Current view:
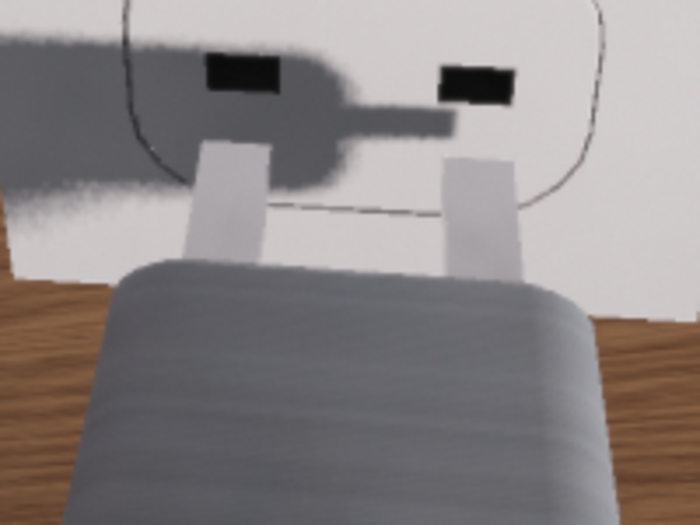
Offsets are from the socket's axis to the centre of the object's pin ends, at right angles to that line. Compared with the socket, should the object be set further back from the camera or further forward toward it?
Further forward
